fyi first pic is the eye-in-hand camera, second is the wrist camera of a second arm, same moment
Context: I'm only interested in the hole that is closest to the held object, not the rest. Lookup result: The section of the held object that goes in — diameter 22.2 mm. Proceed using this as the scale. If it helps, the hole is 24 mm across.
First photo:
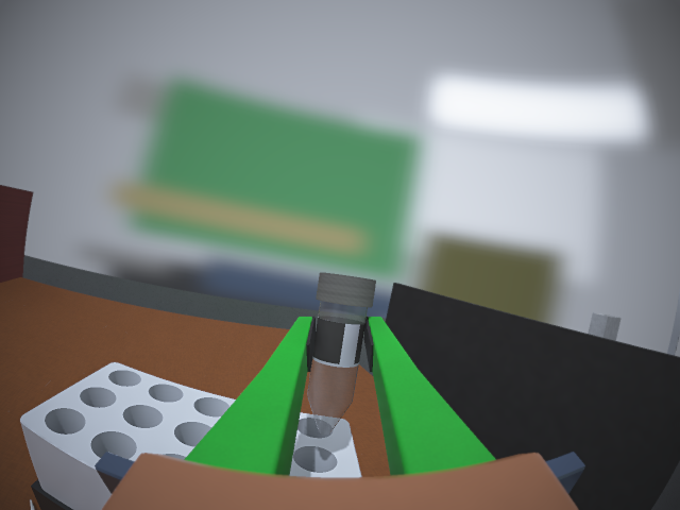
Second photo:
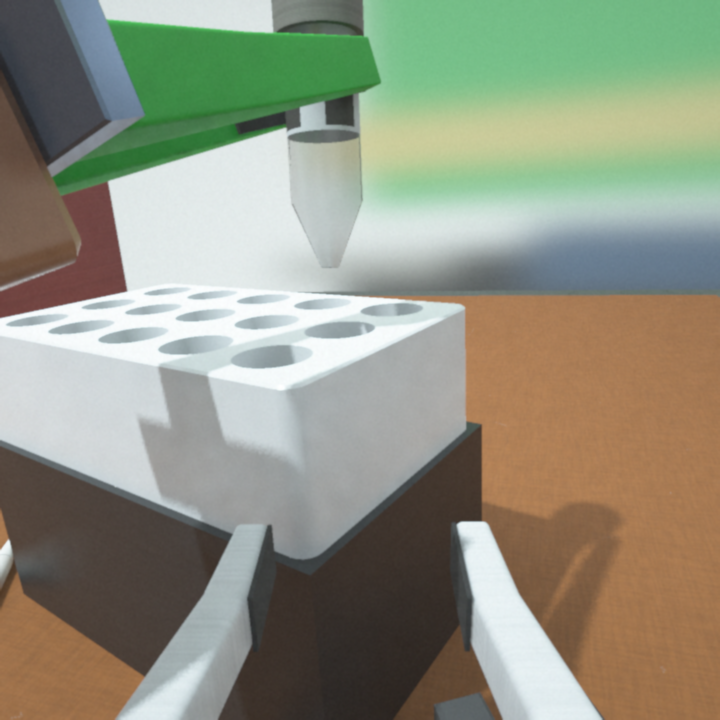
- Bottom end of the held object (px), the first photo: [324, 432]
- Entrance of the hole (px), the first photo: [315, 458]
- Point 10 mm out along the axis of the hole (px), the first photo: [318, 444]
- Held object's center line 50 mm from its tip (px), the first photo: [338, 338]
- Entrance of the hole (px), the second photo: [339, 329]
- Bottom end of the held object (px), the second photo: [330, 267]
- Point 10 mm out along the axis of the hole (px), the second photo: [337, 300]
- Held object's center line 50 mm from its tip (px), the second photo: [322, 99]
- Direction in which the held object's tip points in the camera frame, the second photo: [0.04, 0.98, 0.19]
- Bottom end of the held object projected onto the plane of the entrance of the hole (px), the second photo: [335, 332]
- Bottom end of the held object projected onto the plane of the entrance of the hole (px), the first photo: [317, 463]
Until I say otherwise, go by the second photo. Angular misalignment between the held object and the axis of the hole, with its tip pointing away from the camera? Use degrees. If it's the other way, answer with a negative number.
-6
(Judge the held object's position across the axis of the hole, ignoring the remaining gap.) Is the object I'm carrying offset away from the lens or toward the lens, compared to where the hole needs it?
It's offset toward the lens.
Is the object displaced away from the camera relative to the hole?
No
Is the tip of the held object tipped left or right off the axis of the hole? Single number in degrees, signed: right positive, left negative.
-1
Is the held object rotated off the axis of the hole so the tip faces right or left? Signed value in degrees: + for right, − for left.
-1
